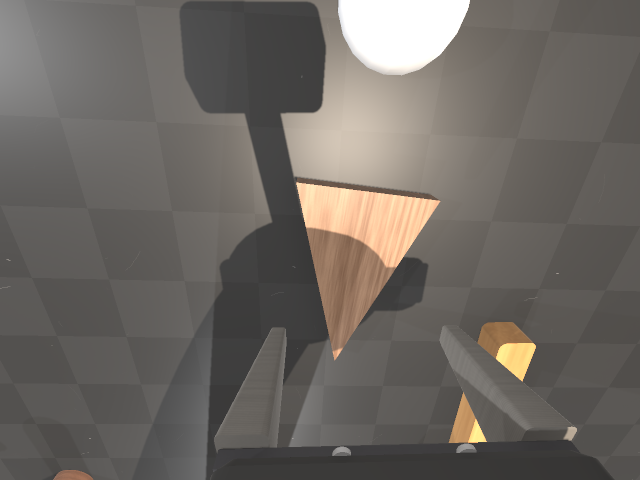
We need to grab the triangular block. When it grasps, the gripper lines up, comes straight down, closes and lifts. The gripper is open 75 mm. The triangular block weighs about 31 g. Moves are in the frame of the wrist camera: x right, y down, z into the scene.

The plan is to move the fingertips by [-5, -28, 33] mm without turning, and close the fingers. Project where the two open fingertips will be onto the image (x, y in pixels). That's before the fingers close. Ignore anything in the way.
[285, 270] and [409, 269]

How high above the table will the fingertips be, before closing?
5 mm

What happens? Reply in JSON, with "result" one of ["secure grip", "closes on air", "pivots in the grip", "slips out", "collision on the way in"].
{"result": "secure grip"}

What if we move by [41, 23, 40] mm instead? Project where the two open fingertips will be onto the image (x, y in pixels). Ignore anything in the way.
[359, 350] and [477, 348]

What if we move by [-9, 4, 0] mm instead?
[267, 343] and [422, 340]

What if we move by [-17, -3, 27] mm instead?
[262, 314] and [392, 312]

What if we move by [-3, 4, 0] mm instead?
[280, 344] and [434, 341]

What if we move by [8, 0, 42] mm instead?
[307, 312] and [425, 311]

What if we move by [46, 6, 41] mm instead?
[367, 323] and [485, 321]
